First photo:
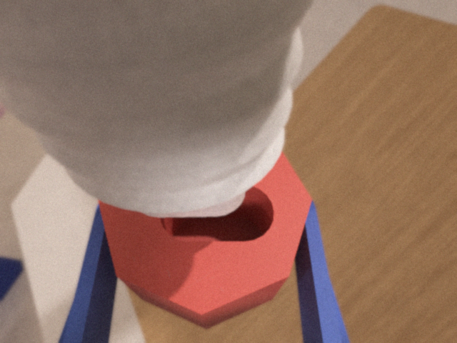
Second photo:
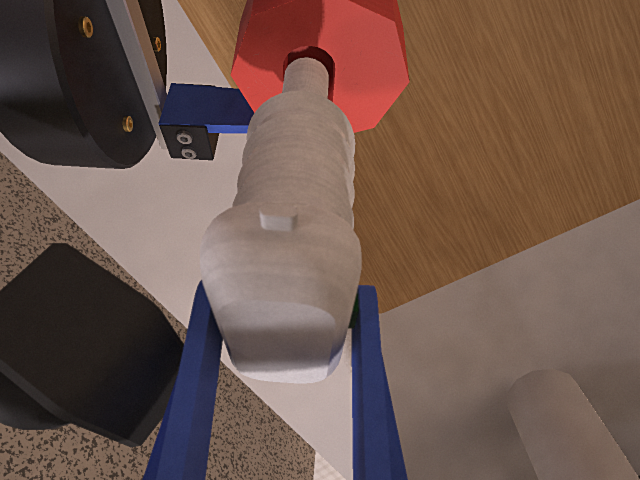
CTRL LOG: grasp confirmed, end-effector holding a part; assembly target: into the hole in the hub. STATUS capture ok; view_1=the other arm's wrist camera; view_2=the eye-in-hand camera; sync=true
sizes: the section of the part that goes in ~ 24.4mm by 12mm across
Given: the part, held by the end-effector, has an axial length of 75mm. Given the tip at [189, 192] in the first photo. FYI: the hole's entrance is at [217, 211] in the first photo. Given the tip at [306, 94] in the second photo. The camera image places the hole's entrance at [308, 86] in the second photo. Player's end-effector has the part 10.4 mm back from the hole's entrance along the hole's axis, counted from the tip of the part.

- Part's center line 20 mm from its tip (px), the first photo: [173, 137]
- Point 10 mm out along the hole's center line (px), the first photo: [216, 191]
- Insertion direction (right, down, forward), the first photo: [0.00, 0.52, 0.86]
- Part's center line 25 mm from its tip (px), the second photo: [299, 159]
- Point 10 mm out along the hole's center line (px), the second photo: [307, 109]
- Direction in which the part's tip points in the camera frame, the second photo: [0.07, -0.84, 0.54]
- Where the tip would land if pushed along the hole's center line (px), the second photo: [307, 70]
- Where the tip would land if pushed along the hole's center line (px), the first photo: [192, 212]
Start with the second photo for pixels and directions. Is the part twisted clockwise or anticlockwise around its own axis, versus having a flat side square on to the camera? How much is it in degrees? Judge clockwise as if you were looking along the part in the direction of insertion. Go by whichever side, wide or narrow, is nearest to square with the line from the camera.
4° anticlockwise
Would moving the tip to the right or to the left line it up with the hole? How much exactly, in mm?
0.5 mm right
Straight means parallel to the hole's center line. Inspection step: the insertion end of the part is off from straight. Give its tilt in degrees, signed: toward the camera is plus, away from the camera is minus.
-2°
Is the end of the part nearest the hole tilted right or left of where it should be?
right
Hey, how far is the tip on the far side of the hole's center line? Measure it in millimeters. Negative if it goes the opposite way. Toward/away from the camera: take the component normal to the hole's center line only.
-5.9
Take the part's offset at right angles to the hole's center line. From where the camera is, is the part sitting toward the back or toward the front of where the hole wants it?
front
